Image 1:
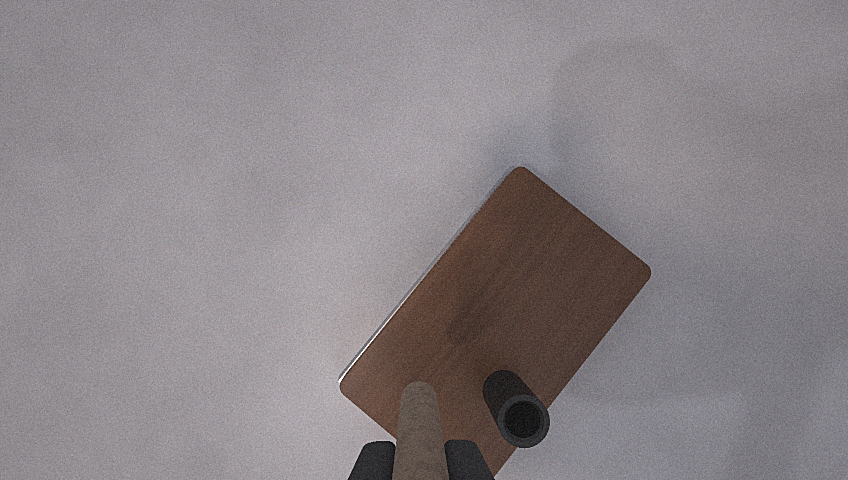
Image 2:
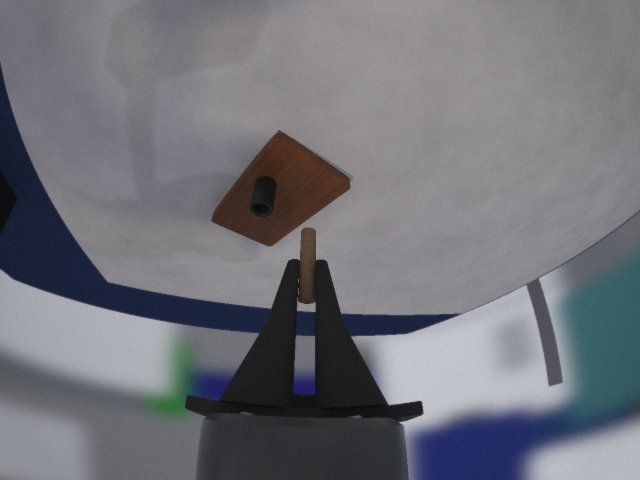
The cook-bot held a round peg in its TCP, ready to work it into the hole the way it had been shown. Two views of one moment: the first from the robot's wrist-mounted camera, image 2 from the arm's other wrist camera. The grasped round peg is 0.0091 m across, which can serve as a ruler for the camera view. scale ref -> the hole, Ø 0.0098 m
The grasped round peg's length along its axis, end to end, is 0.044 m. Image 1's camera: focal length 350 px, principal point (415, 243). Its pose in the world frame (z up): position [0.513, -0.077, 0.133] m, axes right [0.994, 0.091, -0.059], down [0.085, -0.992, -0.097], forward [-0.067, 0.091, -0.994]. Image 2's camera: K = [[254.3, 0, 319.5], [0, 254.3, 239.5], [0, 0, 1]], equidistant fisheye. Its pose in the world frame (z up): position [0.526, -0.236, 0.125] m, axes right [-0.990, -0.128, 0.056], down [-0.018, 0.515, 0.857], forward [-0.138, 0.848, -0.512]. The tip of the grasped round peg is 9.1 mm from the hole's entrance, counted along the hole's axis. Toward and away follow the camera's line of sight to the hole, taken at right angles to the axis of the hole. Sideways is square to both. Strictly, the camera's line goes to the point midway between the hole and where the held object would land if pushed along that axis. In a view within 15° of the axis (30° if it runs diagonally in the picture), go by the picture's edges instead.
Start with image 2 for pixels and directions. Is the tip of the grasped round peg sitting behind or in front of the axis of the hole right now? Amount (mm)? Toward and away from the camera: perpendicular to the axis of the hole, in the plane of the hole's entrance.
5.3 mm behind
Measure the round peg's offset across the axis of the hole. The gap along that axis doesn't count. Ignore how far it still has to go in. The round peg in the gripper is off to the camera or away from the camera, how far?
Away from the camera, 5.3 mm.
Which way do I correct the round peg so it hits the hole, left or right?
left
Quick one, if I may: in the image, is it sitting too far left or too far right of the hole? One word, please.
right
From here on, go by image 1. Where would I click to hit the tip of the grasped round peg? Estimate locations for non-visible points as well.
(418, 399)
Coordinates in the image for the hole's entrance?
(523, 421)
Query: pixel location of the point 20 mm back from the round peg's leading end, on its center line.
(419, 440)
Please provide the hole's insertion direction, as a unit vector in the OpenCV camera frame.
[0.00, 0.05, 1.00]
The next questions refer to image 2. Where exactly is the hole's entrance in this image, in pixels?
(261, 209)
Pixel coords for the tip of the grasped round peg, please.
(308, 231)
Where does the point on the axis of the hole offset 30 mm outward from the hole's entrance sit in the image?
(253, 252)
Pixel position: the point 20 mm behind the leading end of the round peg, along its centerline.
(307, 260)
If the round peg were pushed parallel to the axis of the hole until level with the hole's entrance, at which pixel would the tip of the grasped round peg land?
(309, 219)
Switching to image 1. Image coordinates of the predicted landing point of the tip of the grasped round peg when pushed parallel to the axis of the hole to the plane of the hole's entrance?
(418, 386)
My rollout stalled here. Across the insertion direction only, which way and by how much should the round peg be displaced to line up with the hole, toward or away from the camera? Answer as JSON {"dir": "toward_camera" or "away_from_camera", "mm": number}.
{"dir": "away_from_camera", "mm": 19.2}
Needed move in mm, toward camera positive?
-19.2 mm
